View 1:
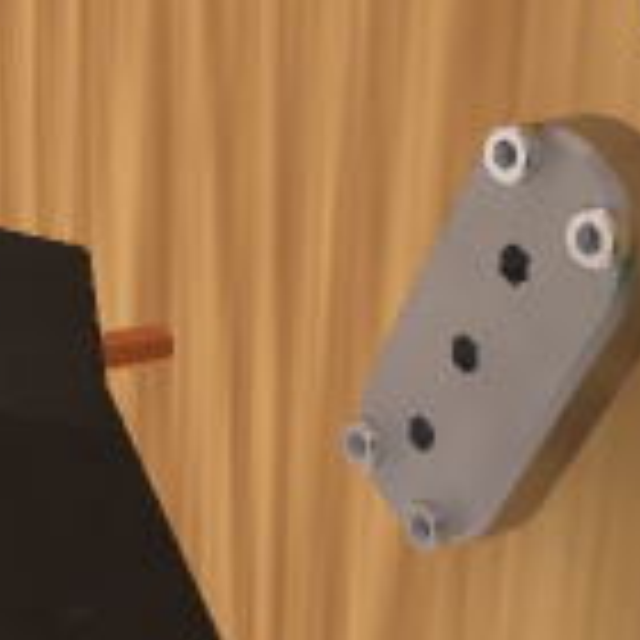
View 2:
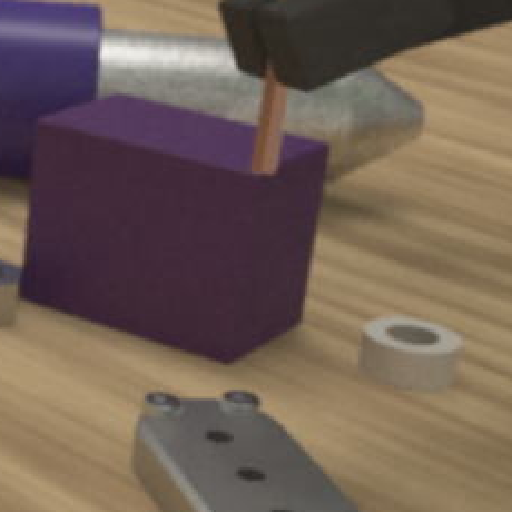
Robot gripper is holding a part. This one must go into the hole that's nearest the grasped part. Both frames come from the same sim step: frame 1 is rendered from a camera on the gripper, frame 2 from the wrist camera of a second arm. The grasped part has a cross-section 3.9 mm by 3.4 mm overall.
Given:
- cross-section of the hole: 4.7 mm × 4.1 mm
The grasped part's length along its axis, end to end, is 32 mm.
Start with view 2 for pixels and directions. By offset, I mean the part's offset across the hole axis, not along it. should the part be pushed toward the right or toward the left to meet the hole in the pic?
toward the left
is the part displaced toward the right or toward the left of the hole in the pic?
toward the right
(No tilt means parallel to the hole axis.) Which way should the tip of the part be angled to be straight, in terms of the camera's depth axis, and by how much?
Away from the camera, 9°
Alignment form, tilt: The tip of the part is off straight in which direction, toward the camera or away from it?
The tip is off straight by 9° toward the camera.
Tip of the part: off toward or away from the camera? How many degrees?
Toward, 9°
